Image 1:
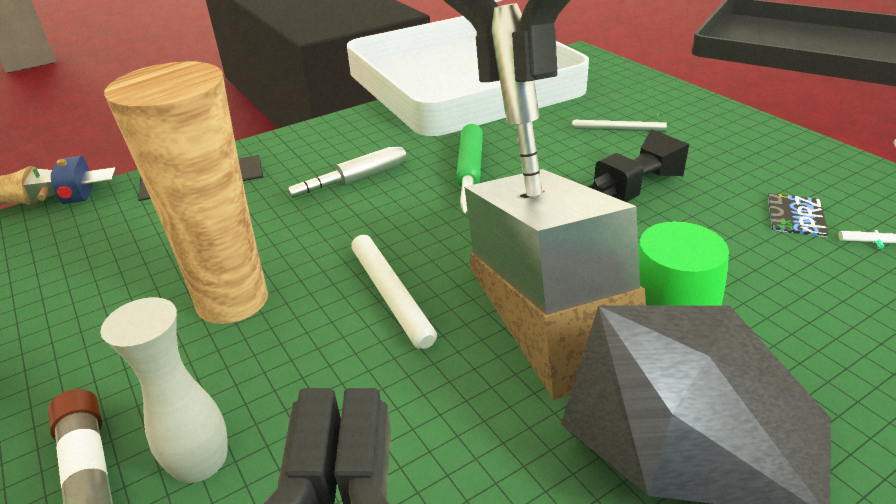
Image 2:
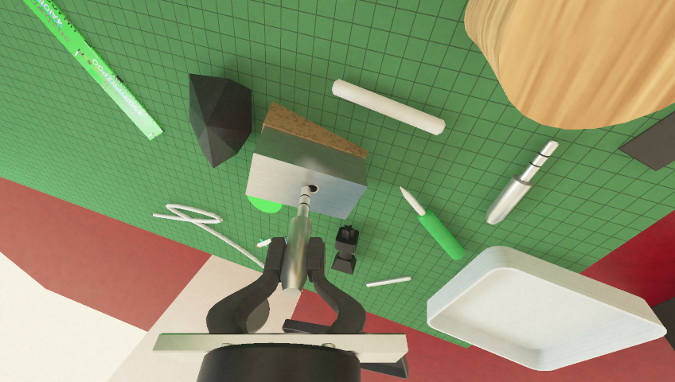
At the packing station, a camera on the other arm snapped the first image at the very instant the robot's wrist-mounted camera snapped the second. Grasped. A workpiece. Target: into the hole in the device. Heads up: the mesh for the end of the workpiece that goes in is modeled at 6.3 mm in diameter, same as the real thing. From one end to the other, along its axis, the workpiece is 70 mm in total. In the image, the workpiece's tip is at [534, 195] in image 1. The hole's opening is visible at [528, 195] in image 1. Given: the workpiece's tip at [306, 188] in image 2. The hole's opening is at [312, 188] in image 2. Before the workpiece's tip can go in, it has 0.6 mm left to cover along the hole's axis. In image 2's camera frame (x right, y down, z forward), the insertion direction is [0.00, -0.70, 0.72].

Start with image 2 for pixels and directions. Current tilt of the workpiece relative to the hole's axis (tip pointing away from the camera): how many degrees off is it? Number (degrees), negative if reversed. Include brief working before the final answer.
If it were straight, the workpiece would be seen about 45° from end-on
It's seen about 41° from end-on
Its tail end leans 45 - 41 = 4° towards the camera, so its tip points away from the camera
Answer: 4
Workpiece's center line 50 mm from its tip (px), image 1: [514, 64]
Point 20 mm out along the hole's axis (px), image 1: [523, 145]
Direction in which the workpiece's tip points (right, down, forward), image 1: [0.19, 0.91, 0.38]
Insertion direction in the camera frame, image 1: [0.14, 0.93, 0.34]
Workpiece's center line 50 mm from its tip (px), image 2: [297, 253]
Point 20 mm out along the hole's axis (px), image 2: [310, 211]
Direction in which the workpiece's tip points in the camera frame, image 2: [0.00, -0.64, 0.76]
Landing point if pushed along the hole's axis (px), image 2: [306, 188]
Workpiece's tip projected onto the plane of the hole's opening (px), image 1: [534, 196]
